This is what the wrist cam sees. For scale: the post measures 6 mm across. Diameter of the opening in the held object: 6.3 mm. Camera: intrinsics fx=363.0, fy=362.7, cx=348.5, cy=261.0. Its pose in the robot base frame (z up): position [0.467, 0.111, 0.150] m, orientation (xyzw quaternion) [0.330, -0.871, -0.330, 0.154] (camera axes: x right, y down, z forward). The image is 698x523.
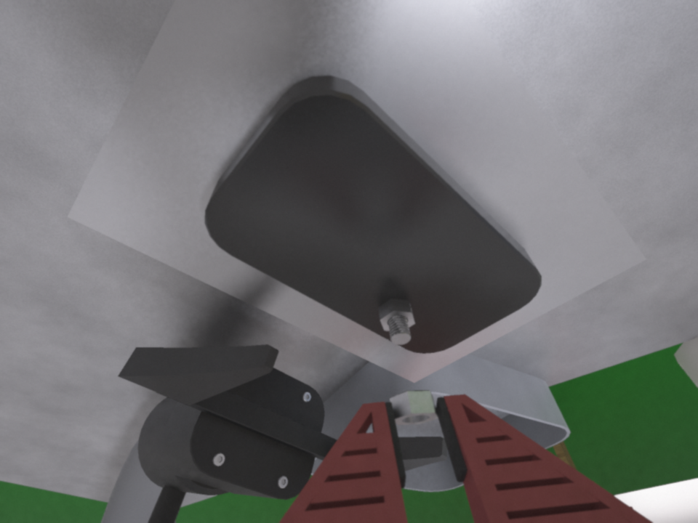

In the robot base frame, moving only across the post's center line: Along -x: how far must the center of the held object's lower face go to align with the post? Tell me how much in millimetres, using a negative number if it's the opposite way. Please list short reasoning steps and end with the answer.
Move right ≈ 0.0 mm, along [-0.58, -0.81, 0.00]
Move to the far side ≈ 5.4 mm, along [-0.81, 0.58, 0.00]
x: 0.0 × -0.58 + 5.4 × -0.81 = -4.4 mm
Answer: 4.4

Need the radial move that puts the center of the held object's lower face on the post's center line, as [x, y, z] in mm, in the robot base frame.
[-4.4, 3.1, 0.0]

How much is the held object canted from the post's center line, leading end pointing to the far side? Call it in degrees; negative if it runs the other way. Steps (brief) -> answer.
If it were straight, the held object would be seen about 64° from end-on
It's seen about 74° from end-on
Its back end leans 74 - 64 = 10° to the far side, so its leading end points to the near side
Answer: -10

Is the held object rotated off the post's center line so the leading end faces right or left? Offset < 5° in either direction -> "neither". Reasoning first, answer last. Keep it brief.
Leading end at (411, 396)
10 mm back along its center line: (420, 442)
If it were straight, that would be at (419, 440)
The difference has a component of 0.1 px right
At about 4.58 px/mm, that's 0.1 / 4.58 = 0.0 mm
Its back end leans asin(0.0 / 10) = 0° that way
Answer: neither

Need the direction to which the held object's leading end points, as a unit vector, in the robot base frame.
[0.14, -0.10, -0.99]

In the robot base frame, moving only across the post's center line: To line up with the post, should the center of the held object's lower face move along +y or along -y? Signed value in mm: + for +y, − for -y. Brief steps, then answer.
Move right ≈ 0.0 mm, along [-0.58, -0.81, 0.00]
Move to the far side ≈ 5.4 mm, along [-0.81, 0.58, 0.00]
y: 0.0 × -0.81 + 5.4 × 0.58 = 3.1 mm
Answer: 3.1

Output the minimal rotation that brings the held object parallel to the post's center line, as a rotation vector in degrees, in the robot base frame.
[6, 8, 0]

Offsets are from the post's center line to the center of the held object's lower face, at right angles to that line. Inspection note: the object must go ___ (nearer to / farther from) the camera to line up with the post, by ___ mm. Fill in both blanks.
Farther from, 5.4 mm

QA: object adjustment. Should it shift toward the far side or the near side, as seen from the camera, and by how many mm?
Far side, 5.4 mm

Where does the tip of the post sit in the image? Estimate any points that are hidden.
(400, 339)

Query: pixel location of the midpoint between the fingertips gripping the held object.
(413, 404)

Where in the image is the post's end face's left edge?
(391, 340)

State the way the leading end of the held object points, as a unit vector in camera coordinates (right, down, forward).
[-0.09, -0.79, 0.61]

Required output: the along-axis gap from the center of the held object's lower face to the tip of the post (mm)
20.0 mm

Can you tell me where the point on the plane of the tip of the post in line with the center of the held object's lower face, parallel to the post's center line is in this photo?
(398, 328)

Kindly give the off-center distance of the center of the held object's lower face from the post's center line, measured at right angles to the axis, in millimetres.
5.4 mm
